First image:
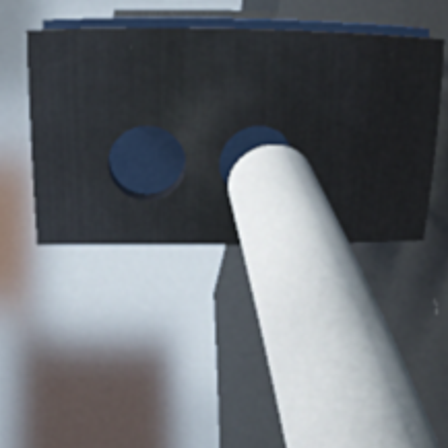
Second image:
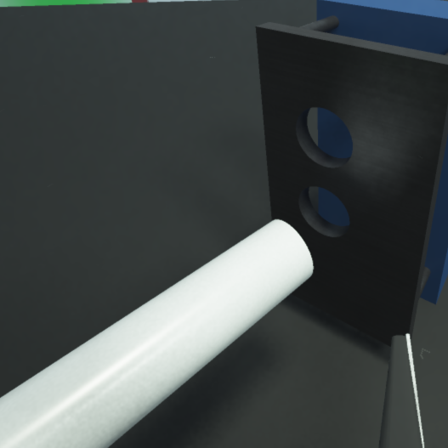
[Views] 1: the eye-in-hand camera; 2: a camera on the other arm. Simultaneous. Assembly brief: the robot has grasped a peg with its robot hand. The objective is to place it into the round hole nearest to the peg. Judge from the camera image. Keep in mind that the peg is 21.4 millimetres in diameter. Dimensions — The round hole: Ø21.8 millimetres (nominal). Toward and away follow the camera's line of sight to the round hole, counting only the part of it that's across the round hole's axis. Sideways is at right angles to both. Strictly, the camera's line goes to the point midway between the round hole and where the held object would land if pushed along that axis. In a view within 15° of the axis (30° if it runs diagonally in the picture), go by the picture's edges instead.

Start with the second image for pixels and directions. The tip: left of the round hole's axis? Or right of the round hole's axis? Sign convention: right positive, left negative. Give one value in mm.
0
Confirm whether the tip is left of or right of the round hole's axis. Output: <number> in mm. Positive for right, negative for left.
0
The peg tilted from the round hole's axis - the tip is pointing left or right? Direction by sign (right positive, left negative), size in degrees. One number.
10
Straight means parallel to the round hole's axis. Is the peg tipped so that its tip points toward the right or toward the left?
Its tip points toward the right.
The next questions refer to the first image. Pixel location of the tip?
(271, 183)
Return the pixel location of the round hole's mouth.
(257, 163)
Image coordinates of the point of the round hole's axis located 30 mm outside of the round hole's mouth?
(279, 196)
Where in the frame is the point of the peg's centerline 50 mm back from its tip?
(318, 316)
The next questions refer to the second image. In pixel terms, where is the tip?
(289, 249)
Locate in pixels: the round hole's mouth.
(323, 212)
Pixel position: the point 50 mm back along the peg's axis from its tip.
(126, 370)
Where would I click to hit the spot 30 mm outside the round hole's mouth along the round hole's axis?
(270, 270)
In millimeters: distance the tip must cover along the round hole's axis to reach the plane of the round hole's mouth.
20 mm
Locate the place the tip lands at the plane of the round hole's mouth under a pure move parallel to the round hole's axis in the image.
(323, 212)
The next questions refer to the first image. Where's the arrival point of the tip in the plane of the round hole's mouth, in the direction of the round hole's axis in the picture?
(257, 163)
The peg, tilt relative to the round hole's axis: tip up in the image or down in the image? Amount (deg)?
up, 12°
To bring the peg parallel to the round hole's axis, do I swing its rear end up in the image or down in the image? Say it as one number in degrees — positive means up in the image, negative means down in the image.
12
